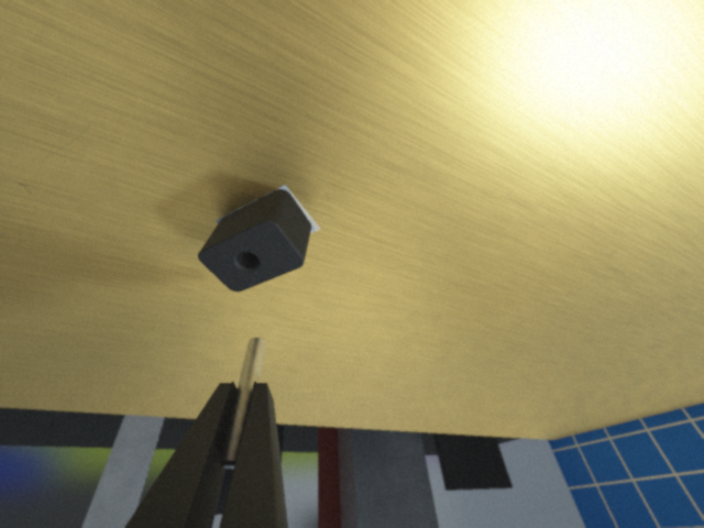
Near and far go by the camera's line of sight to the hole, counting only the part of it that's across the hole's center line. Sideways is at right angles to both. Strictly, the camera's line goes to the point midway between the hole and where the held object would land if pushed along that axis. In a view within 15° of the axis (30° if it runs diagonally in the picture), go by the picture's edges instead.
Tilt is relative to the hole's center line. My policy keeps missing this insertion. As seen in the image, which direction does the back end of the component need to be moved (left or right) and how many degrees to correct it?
Left, 5 degrees
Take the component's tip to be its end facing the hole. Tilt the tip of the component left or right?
Right
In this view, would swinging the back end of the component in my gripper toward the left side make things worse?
No
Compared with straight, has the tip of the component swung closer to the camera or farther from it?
closer
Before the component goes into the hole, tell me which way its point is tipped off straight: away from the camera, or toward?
Toward
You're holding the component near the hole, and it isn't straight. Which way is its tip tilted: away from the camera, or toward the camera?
toward
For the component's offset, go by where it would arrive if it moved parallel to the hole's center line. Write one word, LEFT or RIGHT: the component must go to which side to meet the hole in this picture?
LEFT
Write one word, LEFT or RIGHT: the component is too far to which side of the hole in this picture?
RIGHT
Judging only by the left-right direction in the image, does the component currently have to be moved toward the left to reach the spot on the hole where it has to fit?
Yes
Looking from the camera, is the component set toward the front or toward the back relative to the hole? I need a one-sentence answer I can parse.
It is set toward the back.
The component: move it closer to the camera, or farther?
Closer
